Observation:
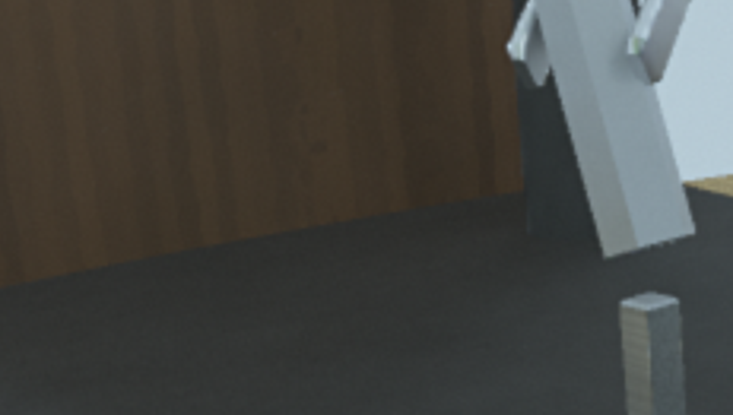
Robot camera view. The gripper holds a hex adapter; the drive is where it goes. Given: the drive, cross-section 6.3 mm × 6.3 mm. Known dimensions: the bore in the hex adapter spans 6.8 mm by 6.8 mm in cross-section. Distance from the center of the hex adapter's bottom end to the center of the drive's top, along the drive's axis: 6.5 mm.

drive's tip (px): [648, 298]
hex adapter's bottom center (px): [651, 247]
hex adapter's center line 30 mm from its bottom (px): [596, 50]
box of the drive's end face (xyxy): [622, 292, 675, 305]
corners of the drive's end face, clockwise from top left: [622, 300], [650, 292], [675, 297], [646, 305]
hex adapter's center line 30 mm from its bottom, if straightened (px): [637, 41]
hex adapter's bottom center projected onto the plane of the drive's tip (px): [654, 290]
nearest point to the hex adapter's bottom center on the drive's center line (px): [645, 254]

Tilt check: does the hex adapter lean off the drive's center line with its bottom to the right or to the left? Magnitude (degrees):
right, 11.5°

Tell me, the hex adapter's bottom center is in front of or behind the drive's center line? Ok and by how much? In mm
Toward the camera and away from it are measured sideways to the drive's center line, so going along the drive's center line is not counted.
behind, 5 mm

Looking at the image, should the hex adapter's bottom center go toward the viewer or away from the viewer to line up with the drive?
toward

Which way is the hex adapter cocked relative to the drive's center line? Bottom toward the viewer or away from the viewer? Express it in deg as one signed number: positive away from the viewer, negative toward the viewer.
-13.0

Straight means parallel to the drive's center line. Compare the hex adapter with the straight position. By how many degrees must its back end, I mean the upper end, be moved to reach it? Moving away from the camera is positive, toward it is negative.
-13.0°
